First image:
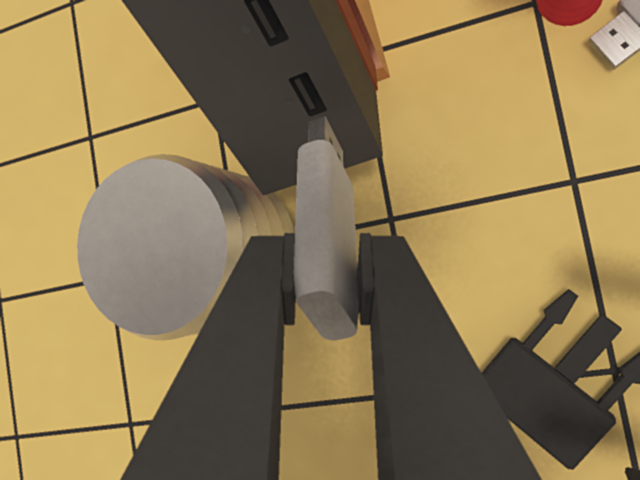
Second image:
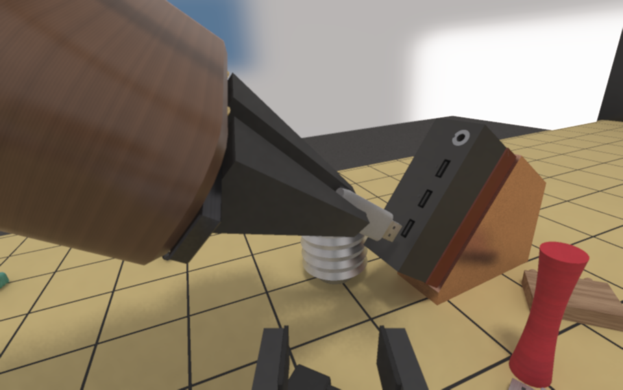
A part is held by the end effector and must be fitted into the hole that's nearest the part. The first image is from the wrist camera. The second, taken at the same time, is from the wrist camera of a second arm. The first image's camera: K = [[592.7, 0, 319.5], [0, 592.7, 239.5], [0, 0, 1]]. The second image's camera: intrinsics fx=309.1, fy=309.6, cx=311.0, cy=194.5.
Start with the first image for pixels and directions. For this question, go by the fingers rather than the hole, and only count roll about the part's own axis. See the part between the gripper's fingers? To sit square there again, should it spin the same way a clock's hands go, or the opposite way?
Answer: It should spin the same way as a clock's hands, by 22°.

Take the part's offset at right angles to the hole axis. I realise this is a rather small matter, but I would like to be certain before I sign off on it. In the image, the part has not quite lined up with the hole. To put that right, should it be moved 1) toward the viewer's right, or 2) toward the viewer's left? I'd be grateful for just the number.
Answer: 2

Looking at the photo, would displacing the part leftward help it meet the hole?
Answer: Yes

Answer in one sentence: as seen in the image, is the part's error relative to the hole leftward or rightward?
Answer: Its error is rightward.

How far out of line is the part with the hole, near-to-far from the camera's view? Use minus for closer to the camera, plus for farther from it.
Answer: +5 mm

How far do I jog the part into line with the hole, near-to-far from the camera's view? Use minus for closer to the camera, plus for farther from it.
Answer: -5 mm
